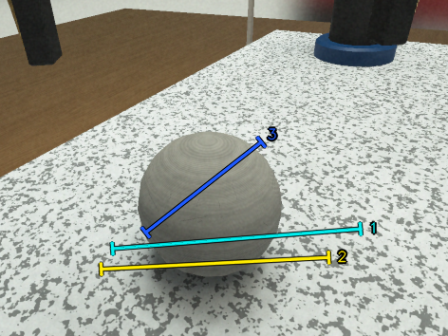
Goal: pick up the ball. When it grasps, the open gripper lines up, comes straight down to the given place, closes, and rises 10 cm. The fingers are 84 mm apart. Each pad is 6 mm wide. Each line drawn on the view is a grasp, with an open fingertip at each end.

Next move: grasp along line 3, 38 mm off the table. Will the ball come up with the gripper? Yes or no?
Yes
